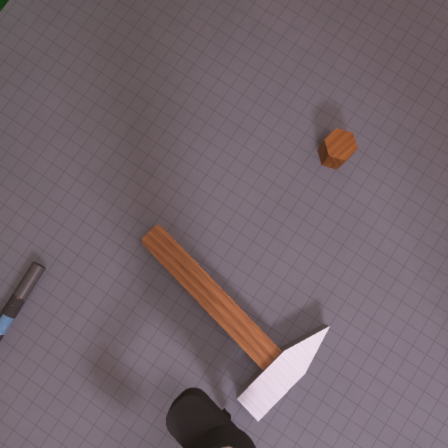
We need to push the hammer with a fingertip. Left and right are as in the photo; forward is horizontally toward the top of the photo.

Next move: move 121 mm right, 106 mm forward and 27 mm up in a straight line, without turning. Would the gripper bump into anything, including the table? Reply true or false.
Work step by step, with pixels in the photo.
Path of the gripper's tip: (225, 413) to (341, 314)
Height above the table: 12 mm to 39 mm
After 19 mm, a finger hits the hammer at (243, 405).
Answer: true
